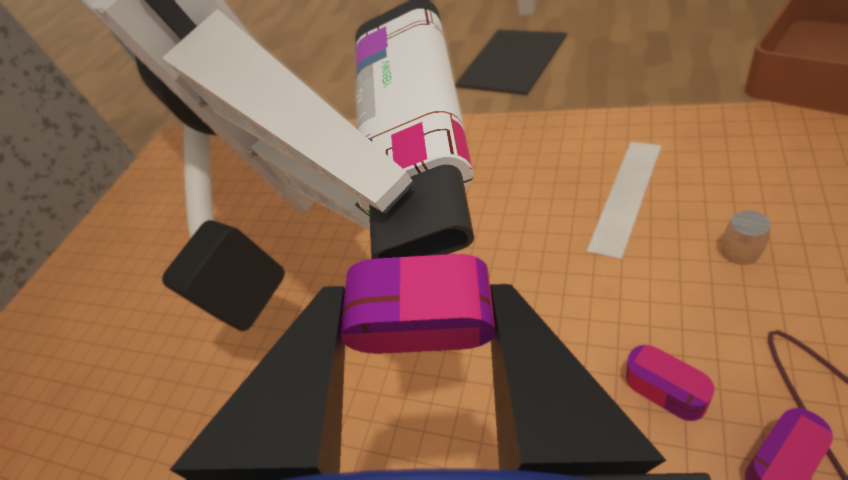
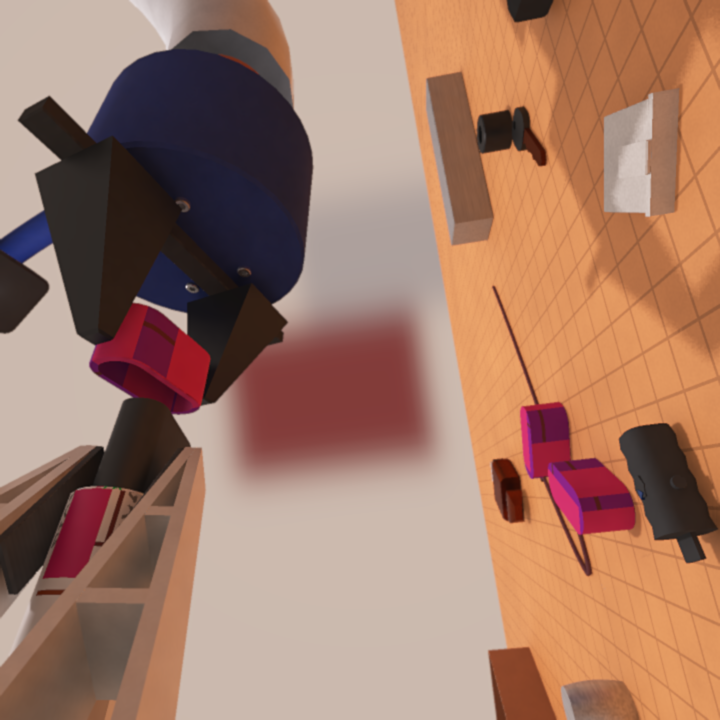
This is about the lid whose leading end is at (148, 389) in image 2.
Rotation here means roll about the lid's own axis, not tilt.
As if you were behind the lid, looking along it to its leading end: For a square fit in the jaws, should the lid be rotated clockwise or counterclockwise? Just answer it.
Clockwise
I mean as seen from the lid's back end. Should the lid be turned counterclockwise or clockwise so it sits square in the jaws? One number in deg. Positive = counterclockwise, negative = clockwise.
-5
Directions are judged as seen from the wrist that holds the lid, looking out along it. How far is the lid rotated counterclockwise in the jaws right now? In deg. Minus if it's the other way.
5
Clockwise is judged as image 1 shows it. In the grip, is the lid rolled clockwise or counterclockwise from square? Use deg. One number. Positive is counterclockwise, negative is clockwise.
5
